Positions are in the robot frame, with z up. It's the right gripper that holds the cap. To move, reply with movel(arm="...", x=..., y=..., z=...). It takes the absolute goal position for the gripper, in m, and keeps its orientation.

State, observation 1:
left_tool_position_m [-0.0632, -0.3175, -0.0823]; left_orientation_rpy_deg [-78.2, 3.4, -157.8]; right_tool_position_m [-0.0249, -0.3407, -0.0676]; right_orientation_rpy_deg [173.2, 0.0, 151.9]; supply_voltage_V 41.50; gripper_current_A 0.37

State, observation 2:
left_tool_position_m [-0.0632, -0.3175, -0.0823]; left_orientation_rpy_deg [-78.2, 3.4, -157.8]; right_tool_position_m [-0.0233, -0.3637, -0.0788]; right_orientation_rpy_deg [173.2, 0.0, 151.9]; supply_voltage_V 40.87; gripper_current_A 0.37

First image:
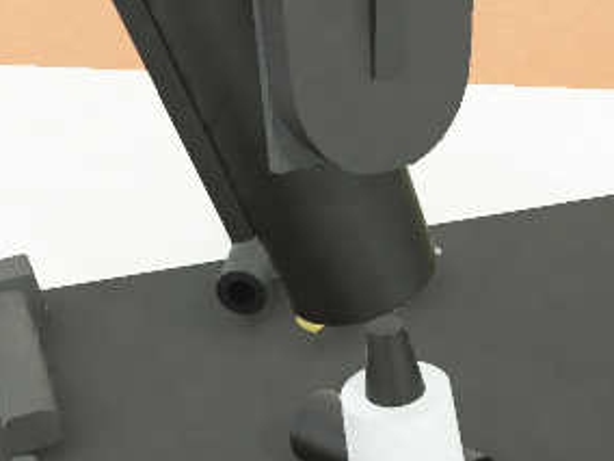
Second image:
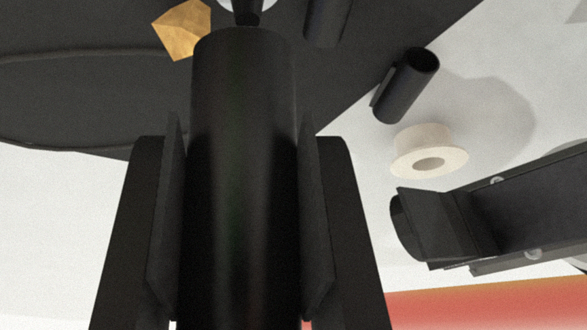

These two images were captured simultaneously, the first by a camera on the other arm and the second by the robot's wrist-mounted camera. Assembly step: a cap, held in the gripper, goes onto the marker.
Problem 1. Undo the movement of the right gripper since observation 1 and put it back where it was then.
movel(arm="right", x=-0.0249, y=-0.3407, z=-0.0676)

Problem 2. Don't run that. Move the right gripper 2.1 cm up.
movel(arm="right", x=-0.0233, y=-0.3637, z=-0.0578)

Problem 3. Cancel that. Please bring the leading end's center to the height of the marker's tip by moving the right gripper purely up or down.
movel(arm="right", x=-0.0233, y=-0.3637, z=-0.0850)
